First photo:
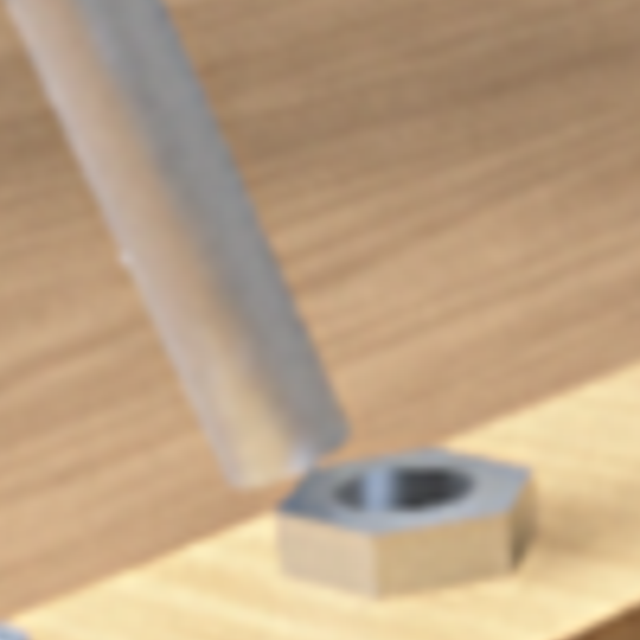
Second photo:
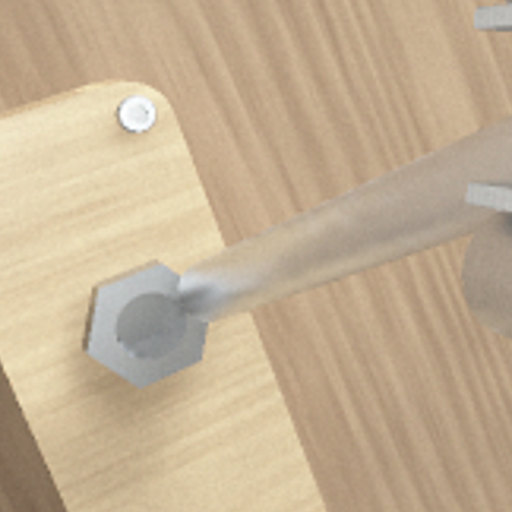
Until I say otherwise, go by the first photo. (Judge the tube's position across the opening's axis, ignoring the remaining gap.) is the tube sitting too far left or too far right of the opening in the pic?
too far left

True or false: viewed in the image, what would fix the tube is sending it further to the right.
True

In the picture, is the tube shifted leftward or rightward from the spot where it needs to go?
It's shifted leftward.

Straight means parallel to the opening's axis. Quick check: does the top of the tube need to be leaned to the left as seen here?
No.

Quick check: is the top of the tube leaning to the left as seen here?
Yes.

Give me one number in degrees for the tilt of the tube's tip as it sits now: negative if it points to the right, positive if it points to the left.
-17.7°

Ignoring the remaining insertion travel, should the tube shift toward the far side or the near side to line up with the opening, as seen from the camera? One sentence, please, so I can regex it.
It should shift toward the near side.
